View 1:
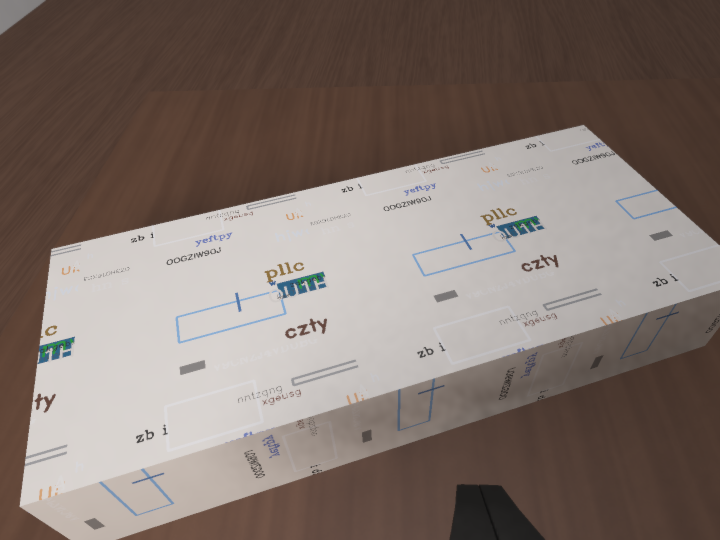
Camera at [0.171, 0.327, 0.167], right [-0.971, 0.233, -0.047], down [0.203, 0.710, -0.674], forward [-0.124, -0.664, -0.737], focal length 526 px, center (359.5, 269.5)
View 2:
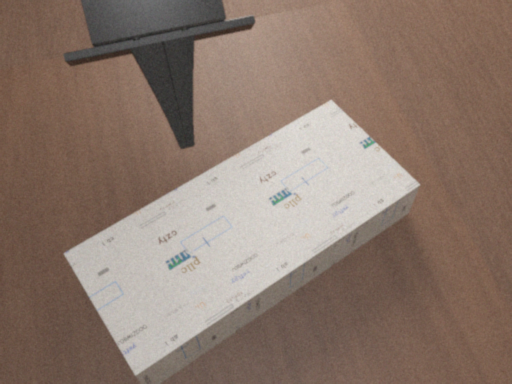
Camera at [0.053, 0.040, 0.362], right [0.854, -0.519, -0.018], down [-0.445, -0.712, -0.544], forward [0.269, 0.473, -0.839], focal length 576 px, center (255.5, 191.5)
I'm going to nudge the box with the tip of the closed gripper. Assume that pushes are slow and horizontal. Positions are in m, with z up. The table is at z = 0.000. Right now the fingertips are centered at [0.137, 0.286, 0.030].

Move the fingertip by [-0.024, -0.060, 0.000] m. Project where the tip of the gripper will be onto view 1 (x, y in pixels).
[476, 294]

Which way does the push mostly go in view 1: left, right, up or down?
up

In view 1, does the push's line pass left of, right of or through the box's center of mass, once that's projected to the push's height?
Right of it

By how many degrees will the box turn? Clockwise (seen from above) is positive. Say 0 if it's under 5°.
-15

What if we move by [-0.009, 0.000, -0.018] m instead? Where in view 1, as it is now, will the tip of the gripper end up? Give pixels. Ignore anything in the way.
[500, 507]
